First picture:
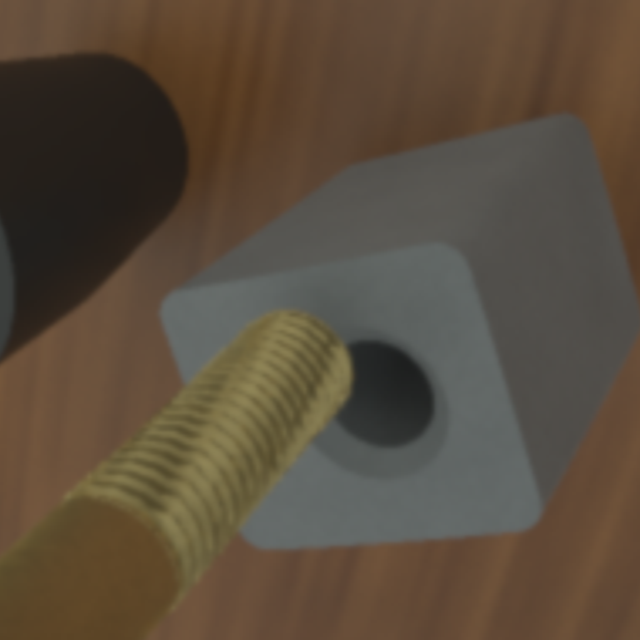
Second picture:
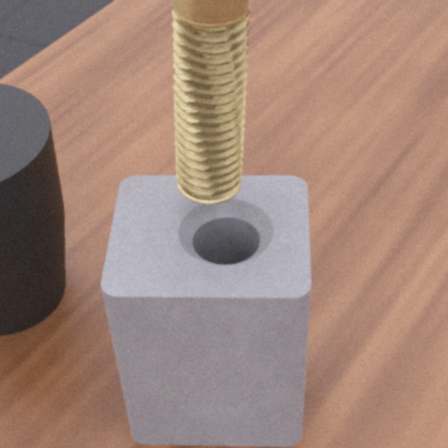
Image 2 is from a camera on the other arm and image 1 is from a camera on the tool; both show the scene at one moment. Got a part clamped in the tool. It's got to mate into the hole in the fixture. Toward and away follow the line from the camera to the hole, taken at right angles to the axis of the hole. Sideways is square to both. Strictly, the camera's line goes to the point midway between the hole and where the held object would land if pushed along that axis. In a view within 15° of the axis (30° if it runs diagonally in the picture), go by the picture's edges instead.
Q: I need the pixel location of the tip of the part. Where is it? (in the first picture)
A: (297, 362)
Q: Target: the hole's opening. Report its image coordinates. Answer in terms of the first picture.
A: (368, 405)
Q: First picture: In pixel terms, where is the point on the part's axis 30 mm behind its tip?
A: (110, 561)
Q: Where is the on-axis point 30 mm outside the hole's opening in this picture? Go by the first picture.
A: (183, 601)
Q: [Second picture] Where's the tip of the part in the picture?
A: (208, 183)
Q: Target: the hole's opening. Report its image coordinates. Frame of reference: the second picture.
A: (225, 230)
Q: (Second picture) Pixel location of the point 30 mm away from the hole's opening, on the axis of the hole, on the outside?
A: (218, 55)
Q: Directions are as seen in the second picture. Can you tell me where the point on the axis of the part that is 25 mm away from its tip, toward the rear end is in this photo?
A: (210, 39)
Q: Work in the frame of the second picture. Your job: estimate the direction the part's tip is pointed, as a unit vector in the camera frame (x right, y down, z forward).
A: [-0.03, 0.66, 0.75]
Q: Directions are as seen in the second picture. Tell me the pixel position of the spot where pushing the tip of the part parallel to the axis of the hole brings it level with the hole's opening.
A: (210, 203)
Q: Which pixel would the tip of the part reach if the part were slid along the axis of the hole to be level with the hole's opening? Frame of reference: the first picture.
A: (318, 343)
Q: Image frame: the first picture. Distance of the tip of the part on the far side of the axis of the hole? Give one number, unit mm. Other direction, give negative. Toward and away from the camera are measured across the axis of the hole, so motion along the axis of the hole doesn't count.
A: -1.0
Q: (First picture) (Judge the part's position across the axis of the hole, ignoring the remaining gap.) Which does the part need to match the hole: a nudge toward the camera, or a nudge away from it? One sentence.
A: It needs a nudge away from the camera.
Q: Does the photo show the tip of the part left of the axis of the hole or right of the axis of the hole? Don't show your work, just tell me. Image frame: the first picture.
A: left
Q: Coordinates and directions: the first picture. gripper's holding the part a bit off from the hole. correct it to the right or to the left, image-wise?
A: to the right
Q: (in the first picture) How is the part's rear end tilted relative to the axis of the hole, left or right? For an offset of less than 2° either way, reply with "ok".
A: right
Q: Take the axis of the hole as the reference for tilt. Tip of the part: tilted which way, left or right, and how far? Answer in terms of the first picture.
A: 3° to the left
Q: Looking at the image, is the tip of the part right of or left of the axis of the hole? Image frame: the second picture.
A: left
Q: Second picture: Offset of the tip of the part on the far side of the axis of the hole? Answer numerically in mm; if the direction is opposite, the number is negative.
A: 6.4
